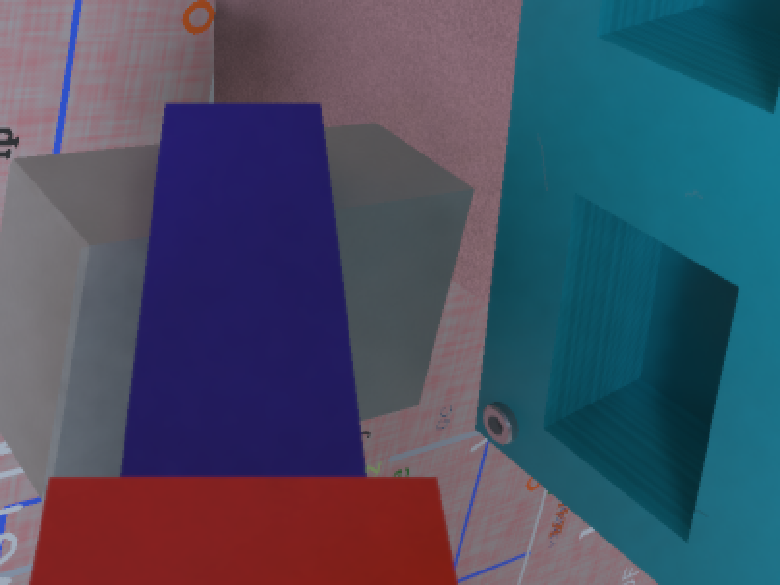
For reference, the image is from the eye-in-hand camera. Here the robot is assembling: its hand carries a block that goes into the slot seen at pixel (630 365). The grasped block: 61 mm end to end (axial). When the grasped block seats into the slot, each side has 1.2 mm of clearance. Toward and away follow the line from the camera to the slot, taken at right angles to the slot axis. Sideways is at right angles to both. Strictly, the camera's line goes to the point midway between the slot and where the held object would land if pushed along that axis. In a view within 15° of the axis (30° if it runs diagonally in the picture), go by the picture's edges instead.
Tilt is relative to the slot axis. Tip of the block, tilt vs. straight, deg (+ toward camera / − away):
-7°
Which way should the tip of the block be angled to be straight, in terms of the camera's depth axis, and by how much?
Toward the camera, 7°
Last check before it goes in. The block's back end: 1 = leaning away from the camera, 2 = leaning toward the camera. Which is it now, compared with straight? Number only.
2
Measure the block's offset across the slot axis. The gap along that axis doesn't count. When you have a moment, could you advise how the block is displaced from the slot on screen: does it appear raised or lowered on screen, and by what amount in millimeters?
Raised, 25 mm
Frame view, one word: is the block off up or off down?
up
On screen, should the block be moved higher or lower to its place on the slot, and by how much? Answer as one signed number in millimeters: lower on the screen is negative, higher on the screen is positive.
-25 mm
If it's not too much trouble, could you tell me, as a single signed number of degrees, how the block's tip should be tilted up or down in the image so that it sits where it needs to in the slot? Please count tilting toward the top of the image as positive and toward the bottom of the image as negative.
+7°
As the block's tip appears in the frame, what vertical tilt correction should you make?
Tip tilted up
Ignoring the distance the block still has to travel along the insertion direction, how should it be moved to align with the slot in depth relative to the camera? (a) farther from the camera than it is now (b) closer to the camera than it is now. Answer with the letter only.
b
